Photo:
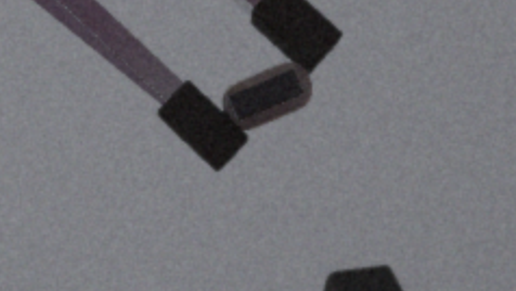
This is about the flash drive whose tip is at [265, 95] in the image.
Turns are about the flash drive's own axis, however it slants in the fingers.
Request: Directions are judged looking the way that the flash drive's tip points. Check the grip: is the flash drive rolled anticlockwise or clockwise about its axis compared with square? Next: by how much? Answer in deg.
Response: 24.7 degrees anticlockwise

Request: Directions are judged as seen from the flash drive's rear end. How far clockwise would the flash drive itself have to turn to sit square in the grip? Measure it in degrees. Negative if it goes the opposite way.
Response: 24.7

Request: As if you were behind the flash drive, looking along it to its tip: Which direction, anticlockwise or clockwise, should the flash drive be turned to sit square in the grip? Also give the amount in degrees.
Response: 24.7 degrees clockwise
